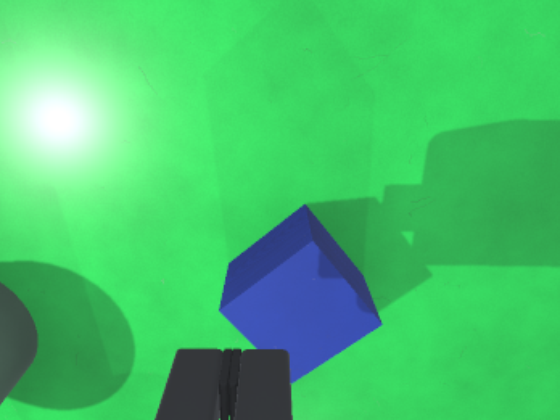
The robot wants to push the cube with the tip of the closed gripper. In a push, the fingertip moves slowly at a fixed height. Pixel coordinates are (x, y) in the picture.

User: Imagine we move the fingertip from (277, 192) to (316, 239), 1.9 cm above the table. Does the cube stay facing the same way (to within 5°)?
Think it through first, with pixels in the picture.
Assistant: In the picture, it goes mostly down.
The center of mass is at (298, 291). Projected to the push's height, it's at (298, 286).
The push's line passes right of the center of mass.
Pushing down, right of the center of mass, turns it clockwise.
Answer: No
